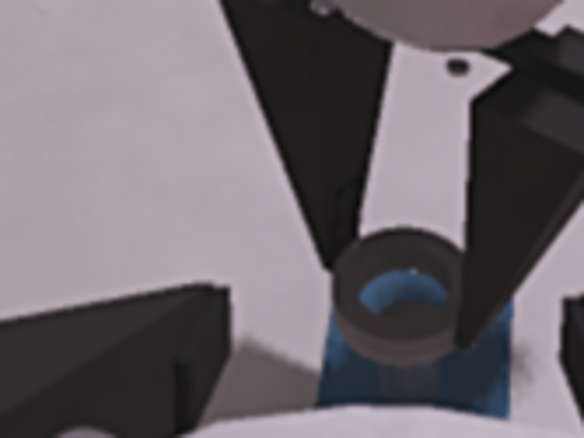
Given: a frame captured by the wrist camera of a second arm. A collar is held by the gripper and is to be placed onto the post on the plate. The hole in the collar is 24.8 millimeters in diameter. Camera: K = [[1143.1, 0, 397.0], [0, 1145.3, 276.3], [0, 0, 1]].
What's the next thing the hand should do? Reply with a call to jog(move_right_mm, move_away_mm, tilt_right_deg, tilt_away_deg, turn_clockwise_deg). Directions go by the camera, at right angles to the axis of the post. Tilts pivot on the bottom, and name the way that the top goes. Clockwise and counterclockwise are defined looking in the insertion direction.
jog(1.1, -2.7, 0, 0, 0)
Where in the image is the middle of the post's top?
[407, 323]
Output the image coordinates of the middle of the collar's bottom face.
[403, 307]
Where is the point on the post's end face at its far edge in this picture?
[407, 298]
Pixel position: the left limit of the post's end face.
[377, 324]
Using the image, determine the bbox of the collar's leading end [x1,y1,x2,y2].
[332, 252, 473, 366]
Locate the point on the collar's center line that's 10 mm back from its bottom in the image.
[402, 284]
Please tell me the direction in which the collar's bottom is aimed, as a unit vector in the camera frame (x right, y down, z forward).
[0.02, 0.62, 0.79]
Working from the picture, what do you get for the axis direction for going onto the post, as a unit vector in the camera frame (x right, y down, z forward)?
[0.02, 0.62, 0.78]
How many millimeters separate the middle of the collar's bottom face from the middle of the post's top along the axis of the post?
4 mm
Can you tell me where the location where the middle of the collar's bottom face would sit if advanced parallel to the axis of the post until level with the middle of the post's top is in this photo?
[403, 315]
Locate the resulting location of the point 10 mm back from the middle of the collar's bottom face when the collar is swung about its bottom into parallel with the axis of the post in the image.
[402, 284]
